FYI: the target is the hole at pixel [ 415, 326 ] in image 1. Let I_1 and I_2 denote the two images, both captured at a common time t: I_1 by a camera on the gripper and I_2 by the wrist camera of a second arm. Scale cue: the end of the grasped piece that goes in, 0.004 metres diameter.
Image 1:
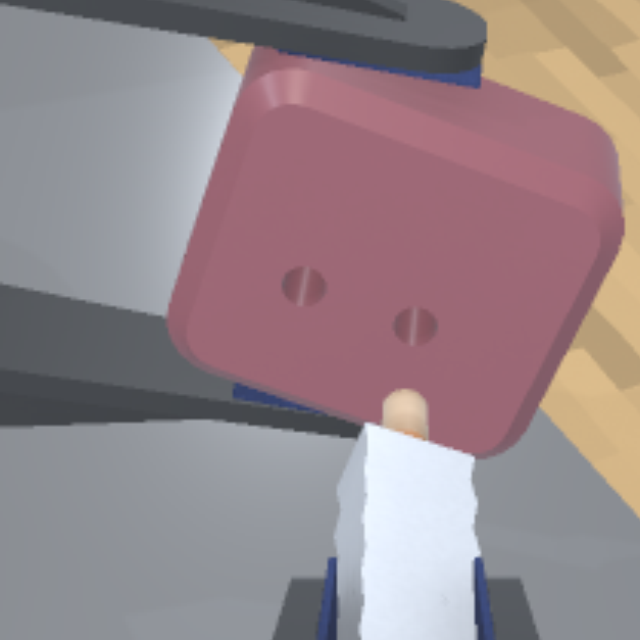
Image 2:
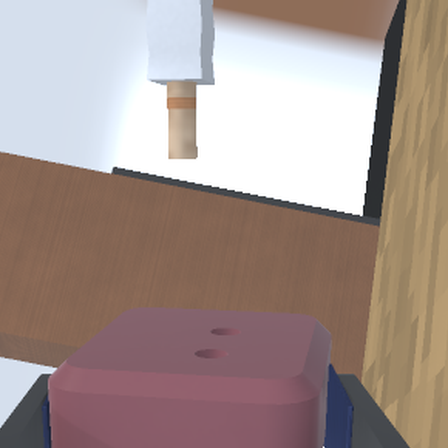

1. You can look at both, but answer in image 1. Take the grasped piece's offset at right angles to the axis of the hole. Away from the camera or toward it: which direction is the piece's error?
Toward the camera.

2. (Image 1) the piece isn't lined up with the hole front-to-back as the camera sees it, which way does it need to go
back, away from the camera

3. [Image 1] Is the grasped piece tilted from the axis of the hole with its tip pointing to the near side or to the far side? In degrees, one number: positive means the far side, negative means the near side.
0.0

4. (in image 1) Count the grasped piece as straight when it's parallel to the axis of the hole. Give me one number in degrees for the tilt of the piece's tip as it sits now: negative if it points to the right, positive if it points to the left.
+3.2°
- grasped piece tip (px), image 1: [404, 407]
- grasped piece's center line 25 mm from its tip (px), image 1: [405, 586]
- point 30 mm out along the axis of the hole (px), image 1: [398, 501]
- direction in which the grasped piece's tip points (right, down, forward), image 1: [0.02, -0.65, 0.76]
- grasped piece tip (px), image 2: [182, 159]
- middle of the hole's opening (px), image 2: [225, 331]
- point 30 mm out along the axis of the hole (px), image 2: [227, 116]
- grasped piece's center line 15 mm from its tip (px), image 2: [181, 41]
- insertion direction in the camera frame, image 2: [0.00, 0.95, 0.31]
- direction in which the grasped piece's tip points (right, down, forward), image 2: [0.01, 0.97, 0.26]
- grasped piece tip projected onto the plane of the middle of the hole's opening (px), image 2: [183, 333]
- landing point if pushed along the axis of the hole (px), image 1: [418, 272]
